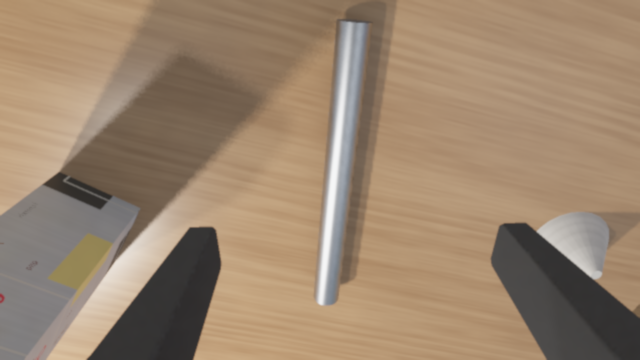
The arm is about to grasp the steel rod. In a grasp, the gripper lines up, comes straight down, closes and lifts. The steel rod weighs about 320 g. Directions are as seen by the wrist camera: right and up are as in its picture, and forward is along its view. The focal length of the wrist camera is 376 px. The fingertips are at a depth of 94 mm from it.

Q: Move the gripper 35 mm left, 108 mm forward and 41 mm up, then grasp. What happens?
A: A finger hits the steel rod on the way in.

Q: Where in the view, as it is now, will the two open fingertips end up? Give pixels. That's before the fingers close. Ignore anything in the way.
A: [207, 134] and [336, 133]

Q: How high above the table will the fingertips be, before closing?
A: 10 mm
